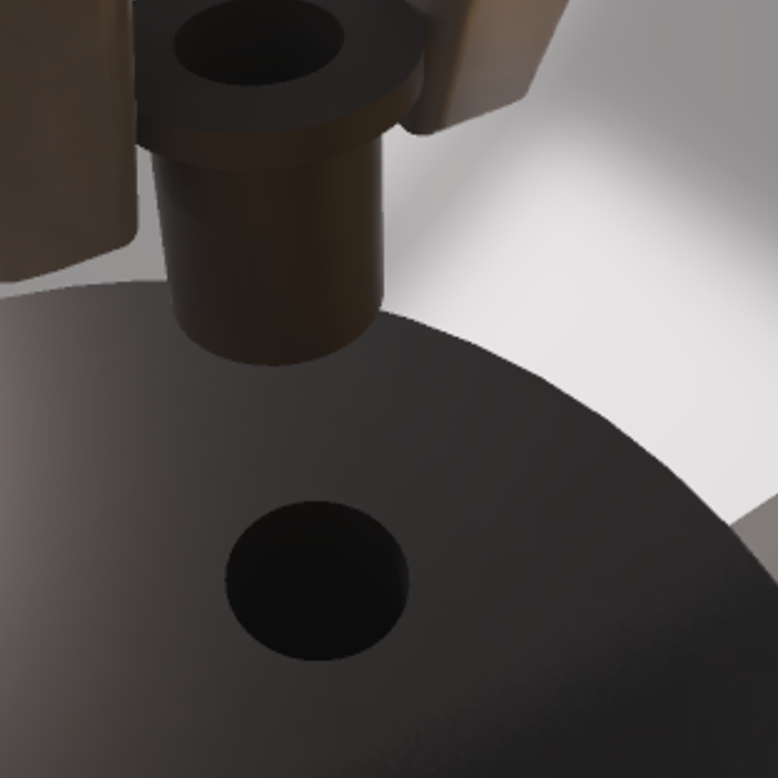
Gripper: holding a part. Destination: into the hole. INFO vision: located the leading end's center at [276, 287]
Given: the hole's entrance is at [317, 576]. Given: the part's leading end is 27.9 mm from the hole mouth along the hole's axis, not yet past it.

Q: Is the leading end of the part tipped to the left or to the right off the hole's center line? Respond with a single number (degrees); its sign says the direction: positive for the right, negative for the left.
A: 2

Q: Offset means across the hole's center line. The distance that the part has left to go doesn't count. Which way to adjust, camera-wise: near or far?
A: Far.

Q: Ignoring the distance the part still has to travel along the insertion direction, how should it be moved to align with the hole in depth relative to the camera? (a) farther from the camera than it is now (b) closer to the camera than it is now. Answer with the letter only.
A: a
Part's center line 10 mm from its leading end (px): [266, 142]
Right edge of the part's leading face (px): [384, 282]
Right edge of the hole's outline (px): [409, 574]
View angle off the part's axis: 48°
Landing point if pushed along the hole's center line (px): [287, 604]
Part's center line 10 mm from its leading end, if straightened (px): [271, 140]
